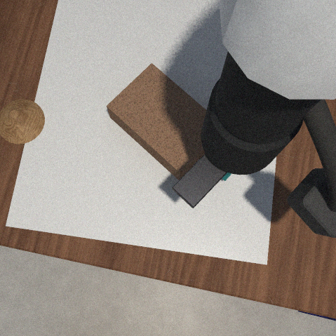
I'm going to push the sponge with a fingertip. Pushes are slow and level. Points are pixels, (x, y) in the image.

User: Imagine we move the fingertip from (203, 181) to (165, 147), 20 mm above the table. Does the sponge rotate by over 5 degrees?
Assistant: Yes
